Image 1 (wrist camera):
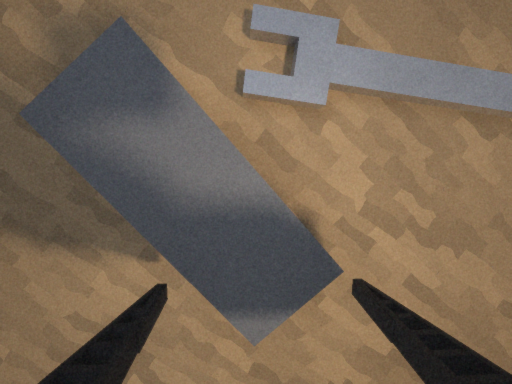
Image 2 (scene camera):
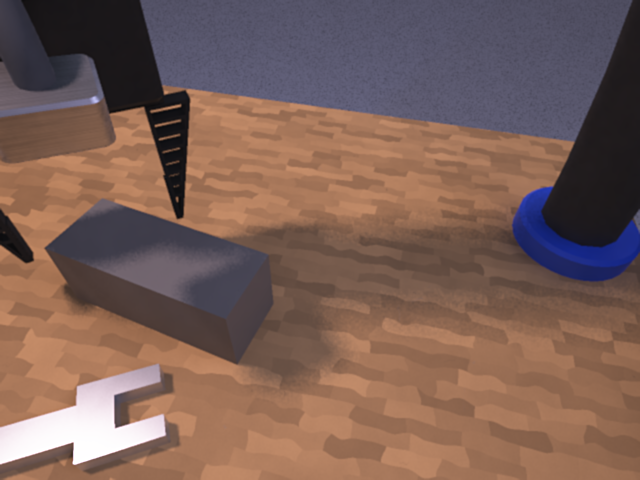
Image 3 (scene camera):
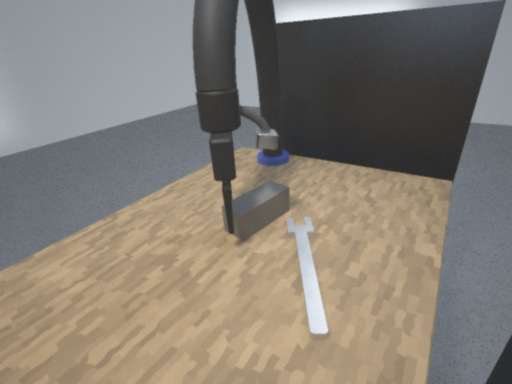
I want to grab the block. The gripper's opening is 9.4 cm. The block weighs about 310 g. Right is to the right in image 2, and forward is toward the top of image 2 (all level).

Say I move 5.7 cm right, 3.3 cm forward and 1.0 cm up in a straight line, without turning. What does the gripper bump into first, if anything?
The block
